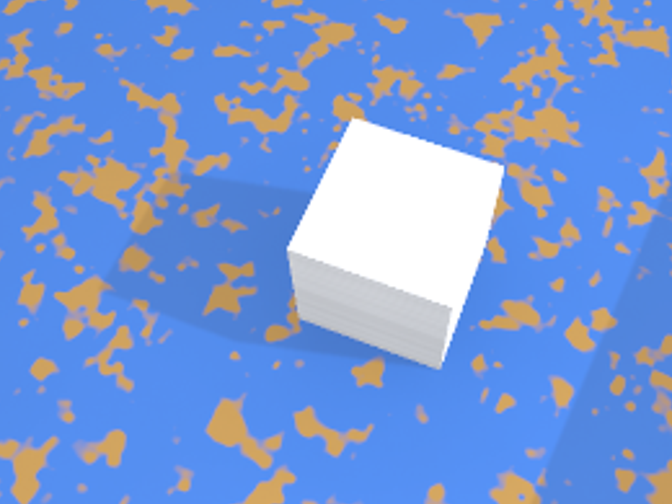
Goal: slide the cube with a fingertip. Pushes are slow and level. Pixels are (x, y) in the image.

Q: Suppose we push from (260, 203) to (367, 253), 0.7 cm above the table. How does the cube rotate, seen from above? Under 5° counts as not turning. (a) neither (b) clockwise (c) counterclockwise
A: a
